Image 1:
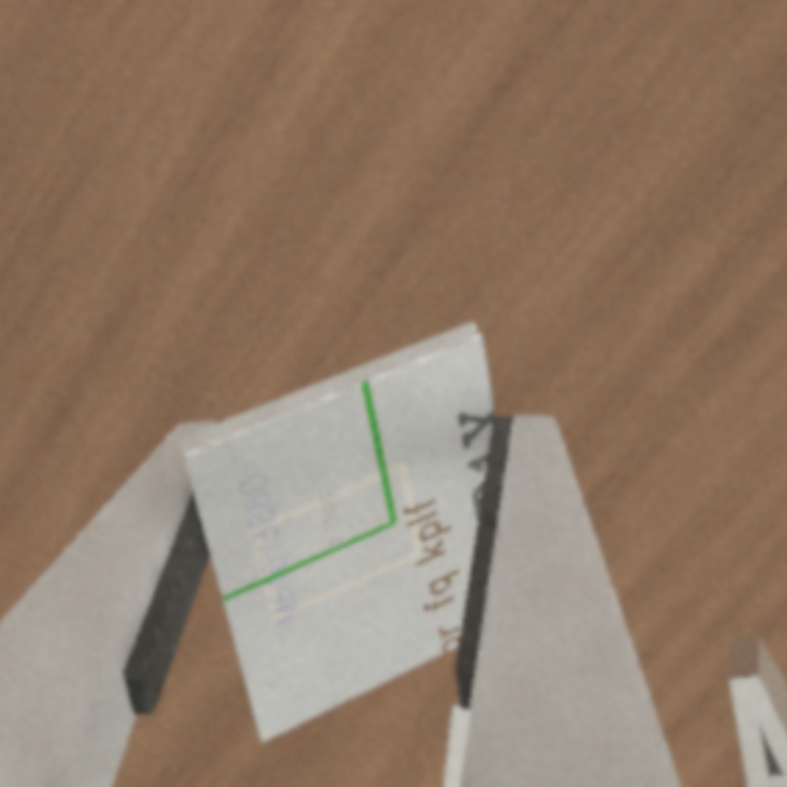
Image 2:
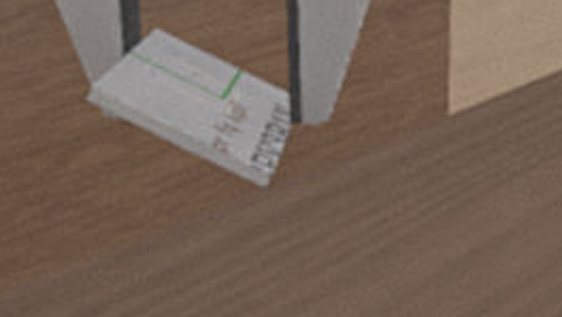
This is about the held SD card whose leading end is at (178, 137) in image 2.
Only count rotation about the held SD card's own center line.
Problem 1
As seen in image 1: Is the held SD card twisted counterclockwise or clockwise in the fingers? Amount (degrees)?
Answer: Counterclockwise, 27 deg

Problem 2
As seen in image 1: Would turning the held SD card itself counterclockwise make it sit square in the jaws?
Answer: No

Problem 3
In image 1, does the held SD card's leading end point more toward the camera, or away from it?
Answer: Away
